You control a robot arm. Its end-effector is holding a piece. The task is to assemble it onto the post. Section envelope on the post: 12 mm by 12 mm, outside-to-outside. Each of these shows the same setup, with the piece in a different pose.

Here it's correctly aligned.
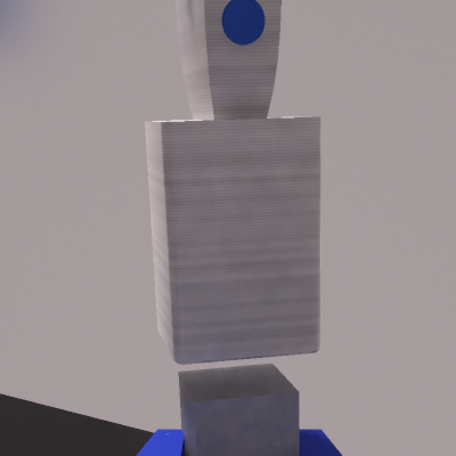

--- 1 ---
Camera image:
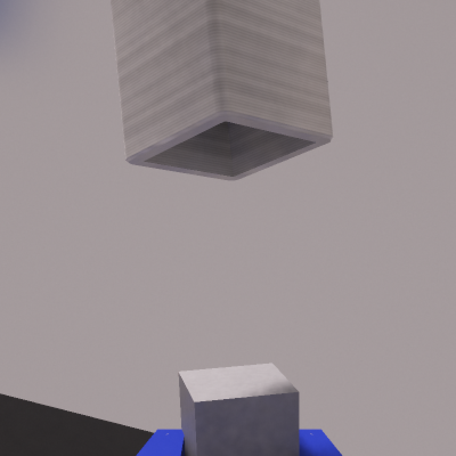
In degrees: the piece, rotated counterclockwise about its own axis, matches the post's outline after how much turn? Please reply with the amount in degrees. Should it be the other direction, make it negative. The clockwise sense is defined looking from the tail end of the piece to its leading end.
-32

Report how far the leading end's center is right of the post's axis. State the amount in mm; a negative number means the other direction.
0.1

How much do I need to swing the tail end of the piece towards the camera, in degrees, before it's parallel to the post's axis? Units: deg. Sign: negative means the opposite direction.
20

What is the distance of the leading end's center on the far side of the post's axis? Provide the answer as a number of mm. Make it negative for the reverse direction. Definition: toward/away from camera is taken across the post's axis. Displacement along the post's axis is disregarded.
-2.3
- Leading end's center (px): [229, 151]
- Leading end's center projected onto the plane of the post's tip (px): [236, 387]
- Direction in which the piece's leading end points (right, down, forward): [0.10, 1.00, -0.01]
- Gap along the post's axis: 26.0 mm

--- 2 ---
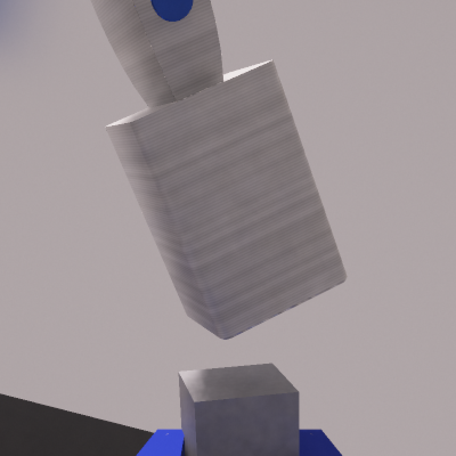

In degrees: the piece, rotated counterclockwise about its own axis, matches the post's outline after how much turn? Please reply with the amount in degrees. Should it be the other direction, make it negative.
-6

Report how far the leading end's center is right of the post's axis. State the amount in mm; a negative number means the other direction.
3.5

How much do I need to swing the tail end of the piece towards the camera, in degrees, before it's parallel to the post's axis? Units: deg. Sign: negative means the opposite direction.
-5

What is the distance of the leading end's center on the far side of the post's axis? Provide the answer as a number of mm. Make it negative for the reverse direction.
3.7
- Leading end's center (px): [263, 298]
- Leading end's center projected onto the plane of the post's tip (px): [265, 371]
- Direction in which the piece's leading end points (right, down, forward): [0.36, 0.85, 0.39]
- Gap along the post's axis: 9.0 mm

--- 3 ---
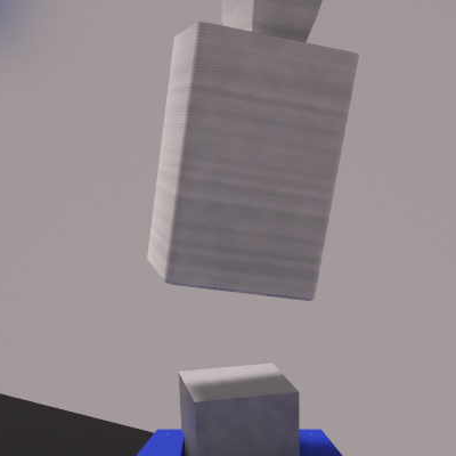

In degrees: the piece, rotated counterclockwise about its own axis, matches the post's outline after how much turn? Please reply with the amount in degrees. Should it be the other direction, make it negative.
0

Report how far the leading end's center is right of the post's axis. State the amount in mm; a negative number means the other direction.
-0.7

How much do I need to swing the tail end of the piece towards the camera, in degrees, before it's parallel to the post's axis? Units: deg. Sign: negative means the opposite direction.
3

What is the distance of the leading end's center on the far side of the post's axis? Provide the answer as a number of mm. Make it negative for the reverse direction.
-1.7
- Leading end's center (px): [226, 279]
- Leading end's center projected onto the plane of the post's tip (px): [230, 385]
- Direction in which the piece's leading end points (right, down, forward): [-0.15, 0.94, 0.29]
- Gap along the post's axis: 12.4 mm

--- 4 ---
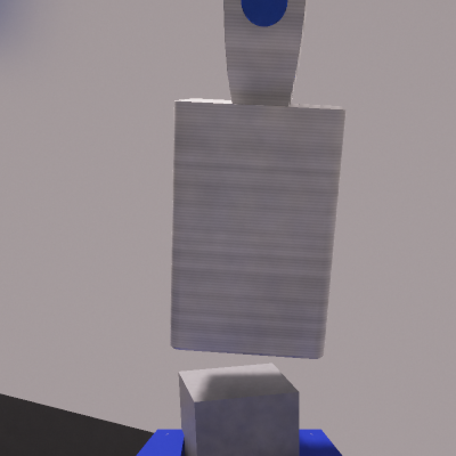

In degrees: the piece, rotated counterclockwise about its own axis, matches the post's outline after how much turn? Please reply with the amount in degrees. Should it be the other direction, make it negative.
17

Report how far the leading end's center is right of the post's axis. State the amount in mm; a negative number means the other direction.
1.8

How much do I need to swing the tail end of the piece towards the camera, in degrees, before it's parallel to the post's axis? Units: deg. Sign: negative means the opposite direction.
-2

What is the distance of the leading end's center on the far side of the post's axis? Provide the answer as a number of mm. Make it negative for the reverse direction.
-2.6
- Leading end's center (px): [250, 333]
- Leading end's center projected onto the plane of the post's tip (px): [251, 387]
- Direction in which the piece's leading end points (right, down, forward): [-0.05, 0.93, 0.37]
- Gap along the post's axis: 6.4 mm

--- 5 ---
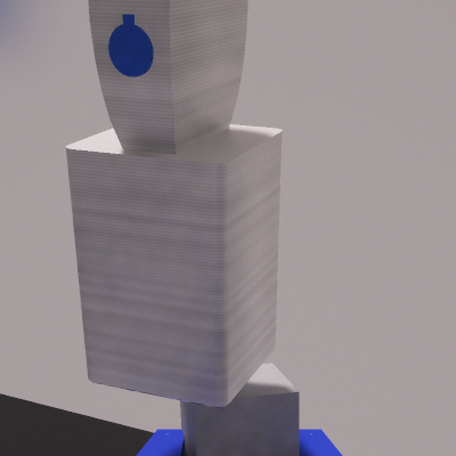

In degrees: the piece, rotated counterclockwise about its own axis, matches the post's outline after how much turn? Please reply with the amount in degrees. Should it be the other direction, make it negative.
34

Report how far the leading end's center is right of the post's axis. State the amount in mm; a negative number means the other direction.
-5.7

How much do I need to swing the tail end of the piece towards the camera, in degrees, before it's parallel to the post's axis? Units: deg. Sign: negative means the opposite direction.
-10

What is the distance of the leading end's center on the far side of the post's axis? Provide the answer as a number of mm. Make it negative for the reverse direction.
-4.8
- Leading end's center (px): [185, 363]
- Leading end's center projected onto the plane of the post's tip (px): [187, 396]
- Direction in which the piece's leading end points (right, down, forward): [-0.01, 0.87, 0.50]
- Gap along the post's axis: 3.8 mm

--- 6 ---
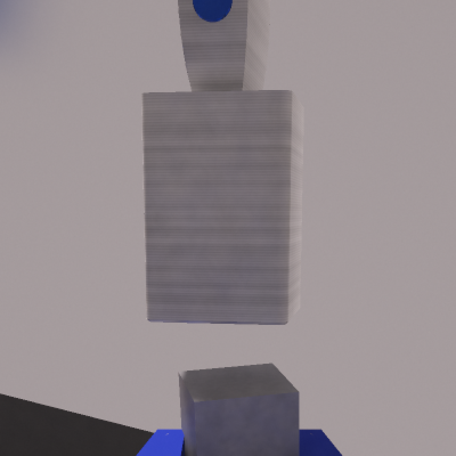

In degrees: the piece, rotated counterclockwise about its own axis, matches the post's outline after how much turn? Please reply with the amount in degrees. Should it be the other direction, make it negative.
22

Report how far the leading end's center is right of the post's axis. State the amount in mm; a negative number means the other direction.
-0.8

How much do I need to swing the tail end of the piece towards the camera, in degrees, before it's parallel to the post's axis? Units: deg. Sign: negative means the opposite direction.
6

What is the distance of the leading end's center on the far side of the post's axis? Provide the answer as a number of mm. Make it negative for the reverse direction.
4.4
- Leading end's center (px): [227, 315]
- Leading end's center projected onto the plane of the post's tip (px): [229, 370]
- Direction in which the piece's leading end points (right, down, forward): [0.00, 0.97, 0.23]
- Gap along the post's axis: 6.9 mm
